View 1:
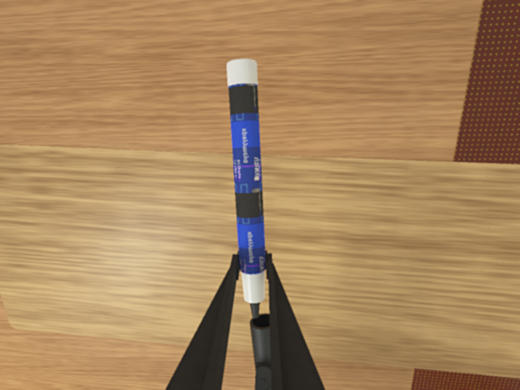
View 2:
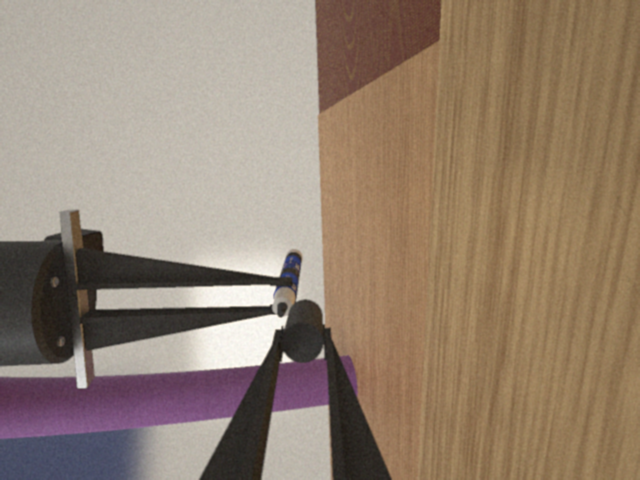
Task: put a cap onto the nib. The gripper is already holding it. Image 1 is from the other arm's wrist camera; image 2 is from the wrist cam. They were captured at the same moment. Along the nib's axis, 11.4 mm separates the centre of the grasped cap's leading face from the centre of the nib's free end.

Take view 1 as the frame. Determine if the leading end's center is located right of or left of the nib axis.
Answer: Right
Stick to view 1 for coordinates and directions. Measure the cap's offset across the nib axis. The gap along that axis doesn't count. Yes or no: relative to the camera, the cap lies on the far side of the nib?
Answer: Yes
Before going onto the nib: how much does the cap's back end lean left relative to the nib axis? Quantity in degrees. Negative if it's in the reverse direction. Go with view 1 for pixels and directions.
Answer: -3
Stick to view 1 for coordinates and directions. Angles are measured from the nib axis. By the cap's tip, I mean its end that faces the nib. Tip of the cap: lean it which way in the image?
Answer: Right
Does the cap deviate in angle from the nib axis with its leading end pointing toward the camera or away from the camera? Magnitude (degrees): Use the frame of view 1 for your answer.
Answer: Away, 1 deg
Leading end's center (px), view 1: (263, 320)
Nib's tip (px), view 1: (255, 316)
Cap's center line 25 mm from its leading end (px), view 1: (268, 357)
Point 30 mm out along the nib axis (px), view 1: (258, 364)
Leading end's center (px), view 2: (305, 315)
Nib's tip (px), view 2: (280, 314)
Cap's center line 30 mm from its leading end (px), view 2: (302, 338)
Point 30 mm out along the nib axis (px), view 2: (274, 339)
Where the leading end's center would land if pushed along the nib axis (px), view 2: (306, 307)
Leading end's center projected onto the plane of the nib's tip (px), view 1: (263, 303)
